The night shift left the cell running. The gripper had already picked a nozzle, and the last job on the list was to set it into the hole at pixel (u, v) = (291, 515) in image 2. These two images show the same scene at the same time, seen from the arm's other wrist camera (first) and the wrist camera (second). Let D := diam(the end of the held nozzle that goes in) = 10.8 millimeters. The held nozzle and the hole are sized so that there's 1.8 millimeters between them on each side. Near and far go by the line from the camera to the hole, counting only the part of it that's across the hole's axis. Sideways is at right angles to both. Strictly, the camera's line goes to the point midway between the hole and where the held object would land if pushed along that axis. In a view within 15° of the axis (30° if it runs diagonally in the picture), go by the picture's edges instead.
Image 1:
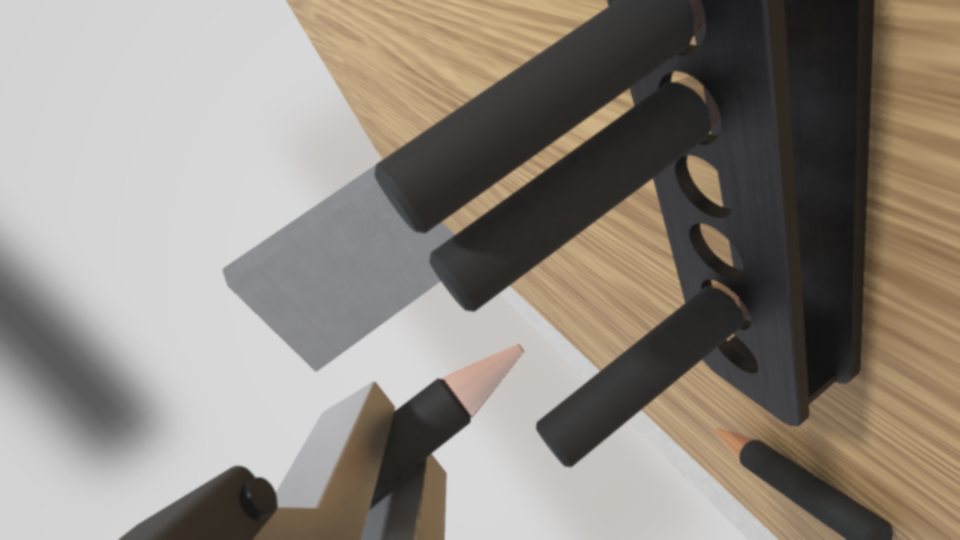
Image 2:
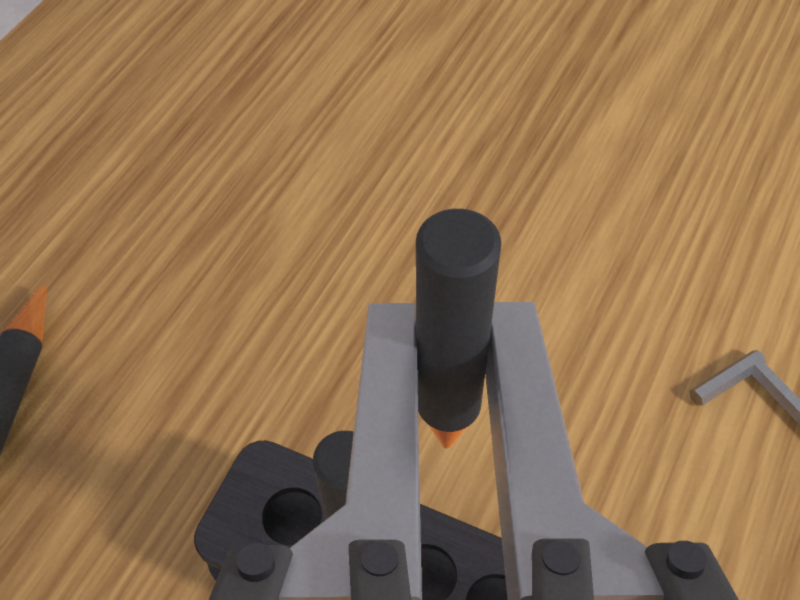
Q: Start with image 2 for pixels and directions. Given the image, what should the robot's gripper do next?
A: Move the nozzle 35 mm left and 6 mm away from the camera. Then push it straight in.
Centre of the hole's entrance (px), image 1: (734, 350)
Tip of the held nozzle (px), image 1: (521, 347)
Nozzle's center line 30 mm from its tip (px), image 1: (410, 434)
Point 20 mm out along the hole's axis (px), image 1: (673, 400)
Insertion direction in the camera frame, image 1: [0.80, -0.59, 0.15]
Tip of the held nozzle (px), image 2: (446, 443)
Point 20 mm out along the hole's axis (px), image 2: (281, 484)
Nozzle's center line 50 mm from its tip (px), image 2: (454, 311)
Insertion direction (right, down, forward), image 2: [0.02, 0.54, 0.84]
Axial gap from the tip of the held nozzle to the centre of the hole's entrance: 44 mm
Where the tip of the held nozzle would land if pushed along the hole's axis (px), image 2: (441, 518)
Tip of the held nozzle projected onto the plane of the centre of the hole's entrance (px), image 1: (670, 232)
